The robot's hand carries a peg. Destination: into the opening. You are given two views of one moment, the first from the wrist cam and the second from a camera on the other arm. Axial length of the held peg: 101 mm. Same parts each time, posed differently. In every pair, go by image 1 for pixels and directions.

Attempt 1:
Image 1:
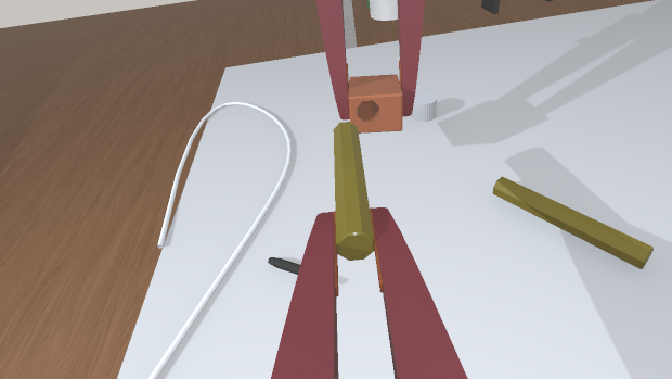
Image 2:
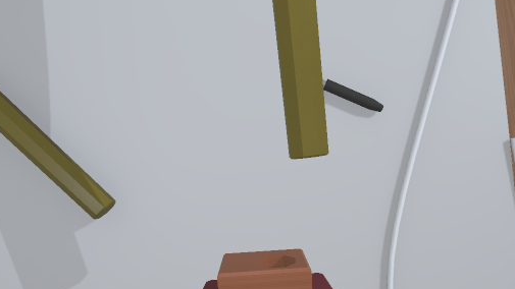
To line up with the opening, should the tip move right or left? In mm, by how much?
right, 15 mm
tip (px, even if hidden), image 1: (345, 132)
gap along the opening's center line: 45 mm

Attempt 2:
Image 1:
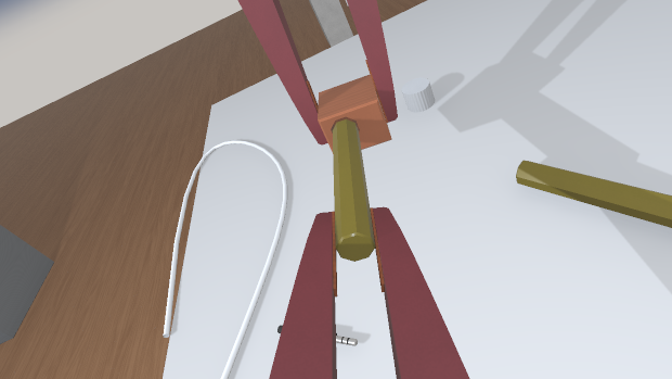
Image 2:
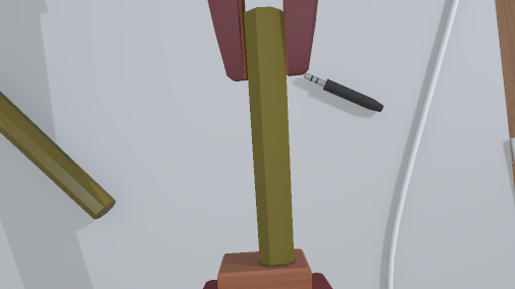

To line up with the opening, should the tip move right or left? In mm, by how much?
0 mm
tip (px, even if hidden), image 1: (345, 130)
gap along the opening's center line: 0 mm

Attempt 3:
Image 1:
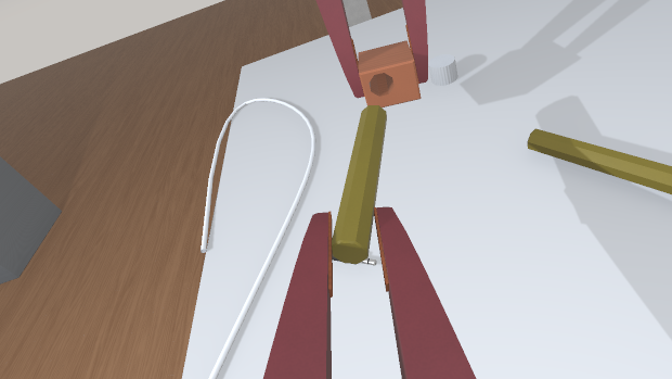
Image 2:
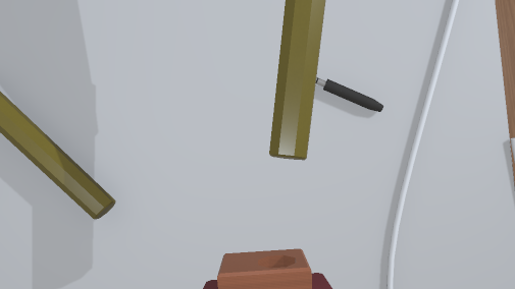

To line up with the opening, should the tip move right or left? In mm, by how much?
right, 7 mm
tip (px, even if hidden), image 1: (374, 115)
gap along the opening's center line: 45 mm

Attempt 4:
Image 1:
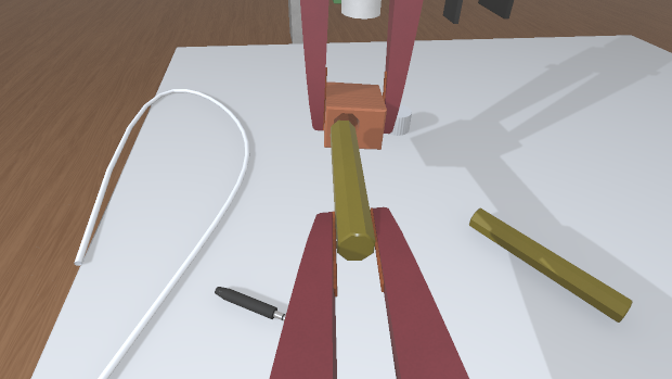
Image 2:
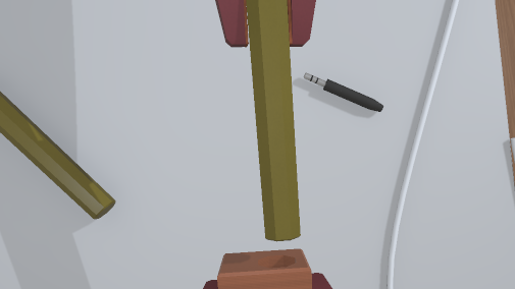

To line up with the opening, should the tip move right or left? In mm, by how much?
right, 3 mm
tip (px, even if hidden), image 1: (342, 130)
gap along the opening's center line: 12 mm

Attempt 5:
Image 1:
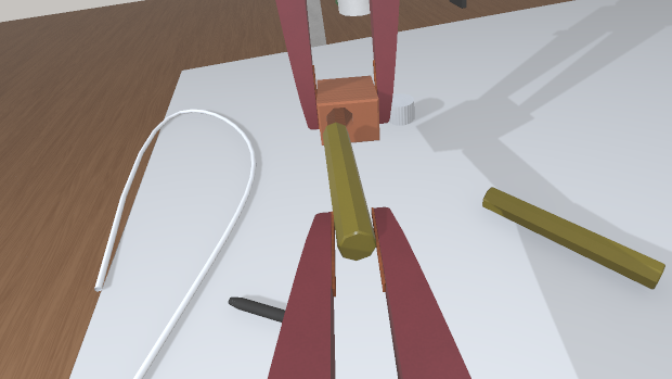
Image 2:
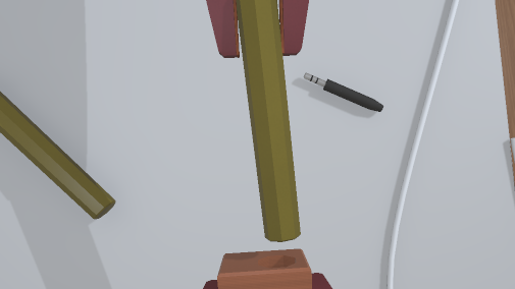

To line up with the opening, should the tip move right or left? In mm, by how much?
right, 4 mm
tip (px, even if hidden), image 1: (335, 133)
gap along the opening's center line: 10 mm
